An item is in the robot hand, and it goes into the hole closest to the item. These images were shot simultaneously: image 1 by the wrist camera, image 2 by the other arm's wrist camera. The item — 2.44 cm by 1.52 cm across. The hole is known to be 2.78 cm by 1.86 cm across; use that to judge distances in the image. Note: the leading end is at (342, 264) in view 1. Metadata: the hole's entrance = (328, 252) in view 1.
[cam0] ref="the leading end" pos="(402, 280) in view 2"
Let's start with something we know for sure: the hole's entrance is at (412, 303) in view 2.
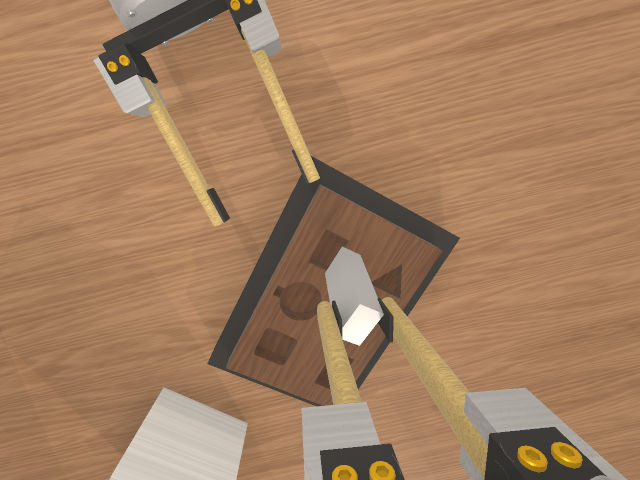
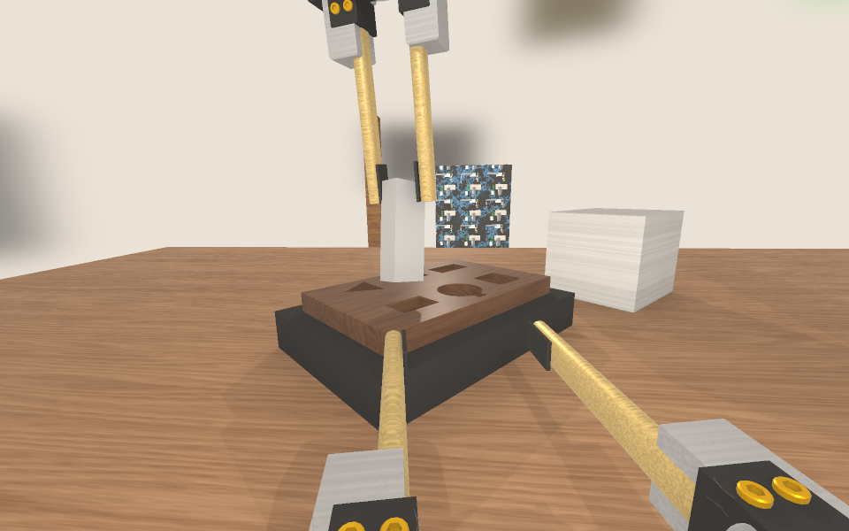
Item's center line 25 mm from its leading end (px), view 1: (348, 284)
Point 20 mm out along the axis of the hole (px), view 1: (331, 260)
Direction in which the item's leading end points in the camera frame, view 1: [-0.07, -0.46, 0.88]
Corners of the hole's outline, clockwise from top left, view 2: (386, 305), (418, 296), (437, 302), (404, 312)
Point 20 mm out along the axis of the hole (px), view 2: (411, 273)
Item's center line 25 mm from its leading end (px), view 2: (402, 242)
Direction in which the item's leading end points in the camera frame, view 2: [-0.02, 1.00, 0.04]
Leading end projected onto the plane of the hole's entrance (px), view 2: (402, 300)
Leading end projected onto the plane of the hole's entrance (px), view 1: (340, 258)
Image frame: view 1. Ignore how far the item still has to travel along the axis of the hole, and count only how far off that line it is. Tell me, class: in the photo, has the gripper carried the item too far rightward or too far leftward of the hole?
It has carried it too far rightward.
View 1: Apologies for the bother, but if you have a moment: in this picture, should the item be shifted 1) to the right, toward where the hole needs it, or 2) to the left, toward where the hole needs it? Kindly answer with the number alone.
2
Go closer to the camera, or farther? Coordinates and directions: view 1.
Closer.
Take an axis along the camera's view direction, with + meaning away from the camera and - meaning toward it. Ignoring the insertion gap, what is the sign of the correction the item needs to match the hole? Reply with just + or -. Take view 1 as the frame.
-
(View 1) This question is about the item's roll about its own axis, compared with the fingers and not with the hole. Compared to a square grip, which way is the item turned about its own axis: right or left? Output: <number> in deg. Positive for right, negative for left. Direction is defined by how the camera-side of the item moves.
29
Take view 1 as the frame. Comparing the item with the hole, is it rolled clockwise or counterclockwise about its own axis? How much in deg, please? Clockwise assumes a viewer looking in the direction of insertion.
0°
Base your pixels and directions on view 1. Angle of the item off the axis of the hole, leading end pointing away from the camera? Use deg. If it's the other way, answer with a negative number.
-10
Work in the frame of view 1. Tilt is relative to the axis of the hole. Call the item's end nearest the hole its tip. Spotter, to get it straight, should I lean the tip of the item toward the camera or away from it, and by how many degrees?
Away from the camera, 10°
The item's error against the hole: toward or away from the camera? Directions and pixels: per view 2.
Away
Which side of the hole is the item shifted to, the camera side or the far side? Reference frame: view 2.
The far side, 8.0 mm.
